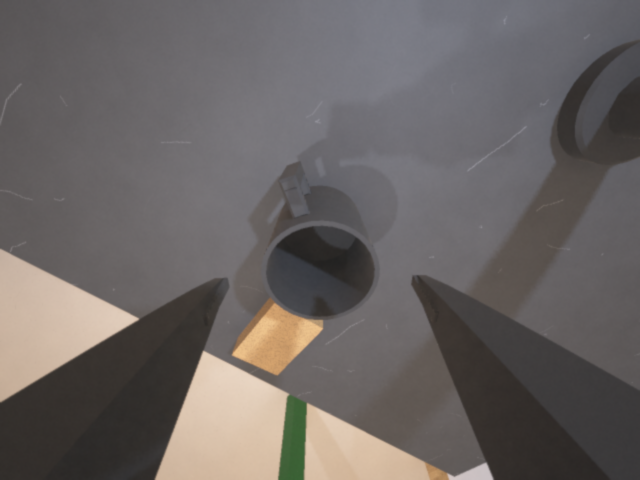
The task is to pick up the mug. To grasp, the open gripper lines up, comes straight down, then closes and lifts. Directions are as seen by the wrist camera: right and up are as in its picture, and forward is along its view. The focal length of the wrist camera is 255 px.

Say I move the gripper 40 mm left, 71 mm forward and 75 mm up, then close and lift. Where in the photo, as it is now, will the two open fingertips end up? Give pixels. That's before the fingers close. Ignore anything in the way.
(208, 161) and (320, 160)

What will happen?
A finger catches its edge, and pushes it aside.

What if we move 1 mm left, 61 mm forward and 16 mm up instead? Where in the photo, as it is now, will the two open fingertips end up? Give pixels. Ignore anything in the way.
(260, 244) and (378, 242)

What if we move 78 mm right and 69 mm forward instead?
(372, 266) and (485, 264)

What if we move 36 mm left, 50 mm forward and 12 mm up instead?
(201, 249) and (328, 248)

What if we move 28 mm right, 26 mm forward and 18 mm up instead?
(296, 241) and (444, 239)
